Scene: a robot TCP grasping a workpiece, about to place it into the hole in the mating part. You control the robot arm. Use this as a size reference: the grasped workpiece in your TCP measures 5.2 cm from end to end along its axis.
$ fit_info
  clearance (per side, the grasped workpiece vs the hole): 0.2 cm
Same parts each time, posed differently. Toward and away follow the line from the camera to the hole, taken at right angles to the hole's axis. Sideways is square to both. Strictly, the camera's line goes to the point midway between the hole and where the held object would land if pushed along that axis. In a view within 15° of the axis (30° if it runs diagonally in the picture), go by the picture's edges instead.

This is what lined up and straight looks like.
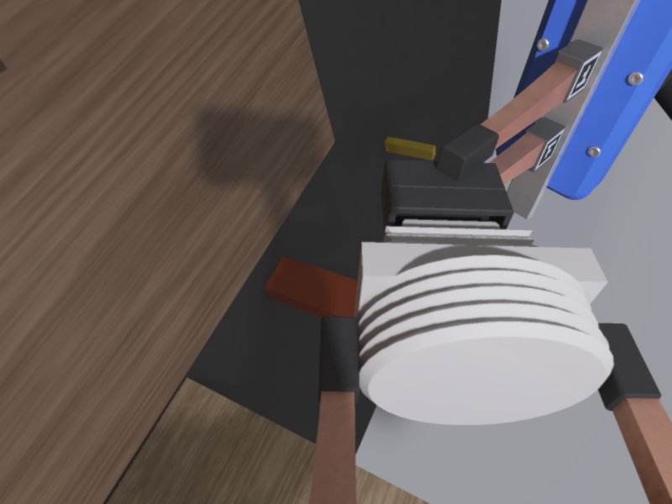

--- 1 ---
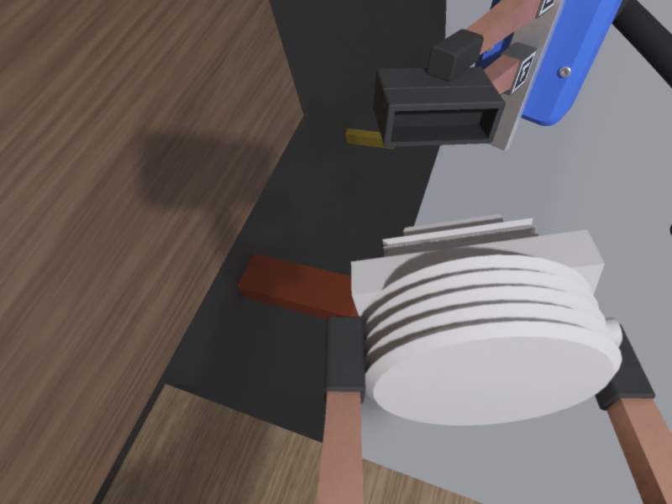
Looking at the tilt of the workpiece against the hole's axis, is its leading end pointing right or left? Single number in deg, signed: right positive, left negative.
5

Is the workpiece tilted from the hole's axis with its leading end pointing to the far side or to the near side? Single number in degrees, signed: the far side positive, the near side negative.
3

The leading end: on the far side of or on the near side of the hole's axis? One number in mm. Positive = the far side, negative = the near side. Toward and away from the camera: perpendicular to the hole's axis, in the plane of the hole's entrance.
15.7

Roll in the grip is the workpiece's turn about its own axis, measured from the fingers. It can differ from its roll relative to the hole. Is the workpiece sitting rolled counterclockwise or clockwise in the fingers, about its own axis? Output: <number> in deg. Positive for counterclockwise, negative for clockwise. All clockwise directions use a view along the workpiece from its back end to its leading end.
14

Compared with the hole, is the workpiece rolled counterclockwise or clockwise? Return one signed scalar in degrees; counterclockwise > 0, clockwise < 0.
14

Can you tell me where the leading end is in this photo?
[451, 228]

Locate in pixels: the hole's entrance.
[443, 125]

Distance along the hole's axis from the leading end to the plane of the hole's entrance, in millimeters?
28.3 mm

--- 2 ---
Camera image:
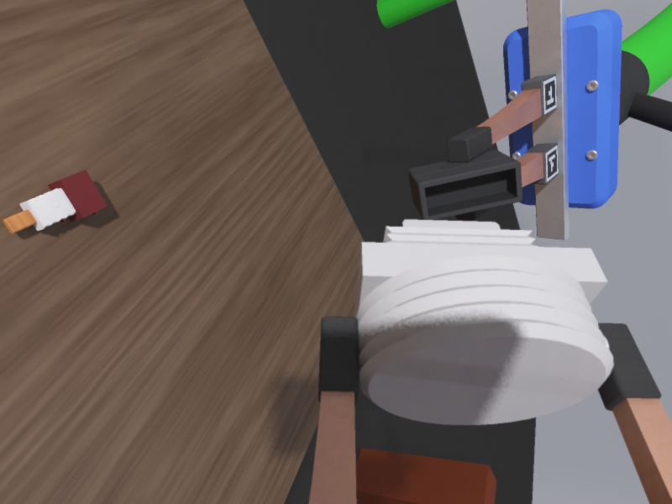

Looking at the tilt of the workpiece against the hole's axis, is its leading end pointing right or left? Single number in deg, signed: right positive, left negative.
1

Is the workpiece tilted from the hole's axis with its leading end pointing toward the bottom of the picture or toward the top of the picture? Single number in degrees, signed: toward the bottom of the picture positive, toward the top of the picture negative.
-25

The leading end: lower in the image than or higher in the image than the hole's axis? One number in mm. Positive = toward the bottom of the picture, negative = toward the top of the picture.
3.2

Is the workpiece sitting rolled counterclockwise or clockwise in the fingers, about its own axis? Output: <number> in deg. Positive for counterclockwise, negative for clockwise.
0

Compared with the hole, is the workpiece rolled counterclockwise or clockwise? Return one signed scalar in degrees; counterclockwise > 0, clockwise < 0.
-14

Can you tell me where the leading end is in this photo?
[447, 228]

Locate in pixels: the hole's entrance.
[471, 192]

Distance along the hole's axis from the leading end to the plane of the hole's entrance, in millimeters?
29.6 mm

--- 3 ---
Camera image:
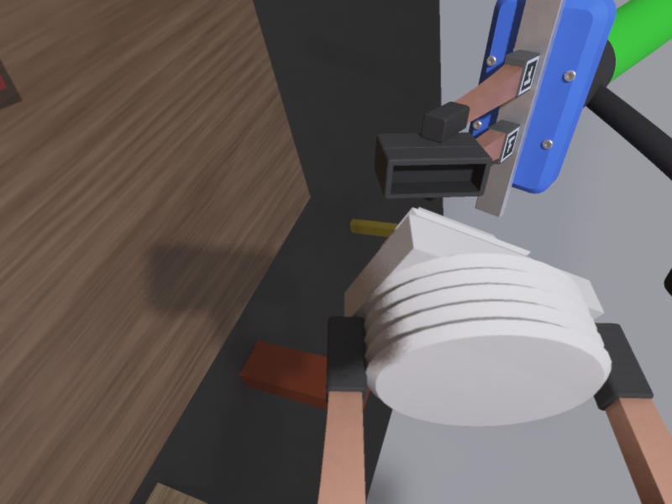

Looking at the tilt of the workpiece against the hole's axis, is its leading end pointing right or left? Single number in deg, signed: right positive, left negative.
11

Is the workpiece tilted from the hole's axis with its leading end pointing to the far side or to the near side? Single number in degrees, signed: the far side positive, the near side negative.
-7

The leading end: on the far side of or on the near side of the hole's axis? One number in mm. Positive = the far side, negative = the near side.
0.7

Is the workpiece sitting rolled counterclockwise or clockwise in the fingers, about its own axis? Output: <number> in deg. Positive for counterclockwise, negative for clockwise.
-23

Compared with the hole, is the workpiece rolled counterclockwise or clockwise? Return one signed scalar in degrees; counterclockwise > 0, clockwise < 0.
-23

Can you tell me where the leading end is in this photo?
[450, 228]

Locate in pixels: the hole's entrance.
[437, 179]

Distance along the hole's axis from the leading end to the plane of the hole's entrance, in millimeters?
27.3 mm

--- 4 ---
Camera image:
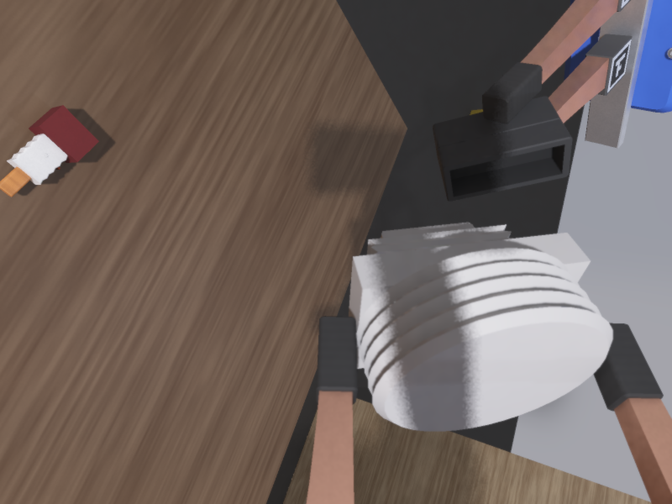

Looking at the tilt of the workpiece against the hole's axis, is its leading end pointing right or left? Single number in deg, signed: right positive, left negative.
-12

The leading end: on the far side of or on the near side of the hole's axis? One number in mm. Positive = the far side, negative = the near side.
3.1

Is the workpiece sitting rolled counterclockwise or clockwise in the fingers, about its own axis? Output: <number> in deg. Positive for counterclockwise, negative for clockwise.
0

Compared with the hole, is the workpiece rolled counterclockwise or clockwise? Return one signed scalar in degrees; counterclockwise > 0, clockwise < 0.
-19

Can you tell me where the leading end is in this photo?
[424, 234]

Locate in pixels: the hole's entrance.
[506, 172]

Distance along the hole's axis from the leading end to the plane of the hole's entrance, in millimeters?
14.0 mm

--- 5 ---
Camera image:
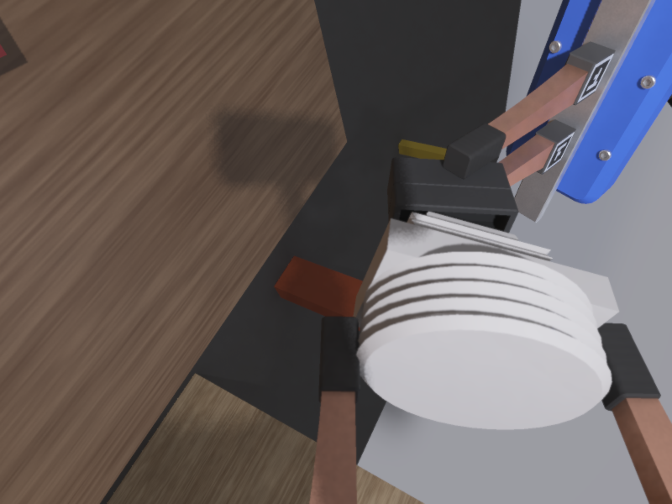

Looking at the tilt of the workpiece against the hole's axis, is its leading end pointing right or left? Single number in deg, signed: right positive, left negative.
6

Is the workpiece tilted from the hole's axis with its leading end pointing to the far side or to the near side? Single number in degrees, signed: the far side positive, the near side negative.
3

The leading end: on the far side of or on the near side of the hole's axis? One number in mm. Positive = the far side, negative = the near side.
1.8

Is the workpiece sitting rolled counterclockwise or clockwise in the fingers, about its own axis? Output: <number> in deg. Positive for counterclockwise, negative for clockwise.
-11

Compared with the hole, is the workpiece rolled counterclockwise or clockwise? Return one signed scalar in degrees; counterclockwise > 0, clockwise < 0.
-11

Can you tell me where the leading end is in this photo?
[467, 230]

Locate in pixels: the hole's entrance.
[451, 225]

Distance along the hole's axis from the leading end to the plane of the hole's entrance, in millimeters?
1.7 mm

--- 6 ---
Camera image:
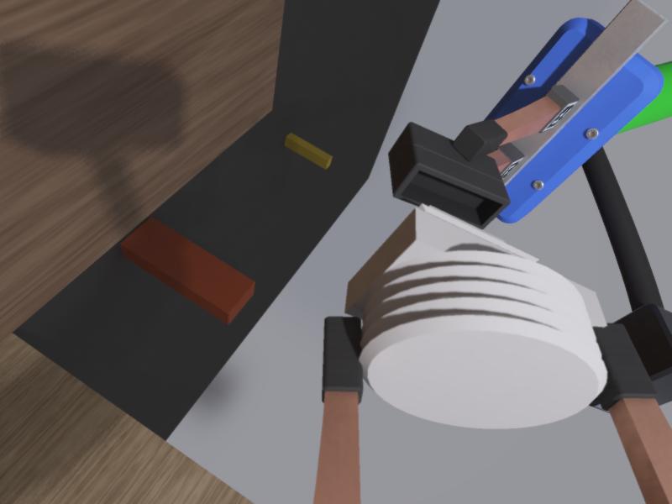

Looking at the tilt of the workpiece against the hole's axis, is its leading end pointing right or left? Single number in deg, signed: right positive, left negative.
5

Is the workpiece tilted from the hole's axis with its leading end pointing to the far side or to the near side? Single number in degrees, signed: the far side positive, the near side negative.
3

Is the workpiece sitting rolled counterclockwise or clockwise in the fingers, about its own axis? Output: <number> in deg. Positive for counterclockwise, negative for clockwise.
-25

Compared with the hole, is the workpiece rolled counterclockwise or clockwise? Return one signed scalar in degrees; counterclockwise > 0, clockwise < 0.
-1

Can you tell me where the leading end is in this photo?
[460, 229]

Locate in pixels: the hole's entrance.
[452, 199]

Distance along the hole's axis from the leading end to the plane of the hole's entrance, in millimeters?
14.1 mm

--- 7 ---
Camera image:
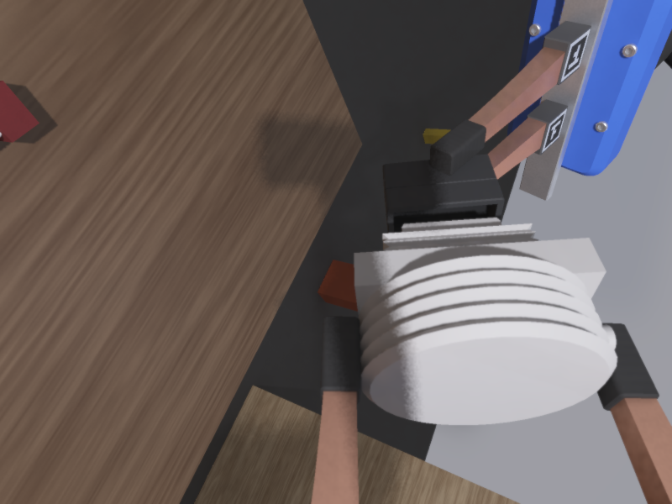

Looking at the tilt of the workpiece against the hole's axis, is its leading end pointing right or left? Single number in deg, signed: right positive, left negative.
0

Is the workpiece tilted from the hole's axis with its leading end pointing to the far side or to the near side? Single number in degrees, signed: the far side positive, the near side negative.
0

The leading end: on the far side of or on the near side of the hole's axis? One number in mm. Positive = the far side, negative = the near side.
-5.5

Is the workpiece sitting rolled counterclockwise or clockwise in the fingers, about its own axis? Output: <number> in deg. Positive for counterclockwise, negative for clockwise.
8

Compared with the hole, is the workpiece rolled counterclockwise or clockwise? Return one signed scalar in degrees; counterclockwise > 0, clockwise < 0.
-1

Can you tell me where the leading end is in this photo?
[448, 228]

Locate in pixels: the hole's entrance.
[443, 220]

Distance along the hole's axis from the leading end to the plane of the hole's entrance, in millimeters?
9.1 mm
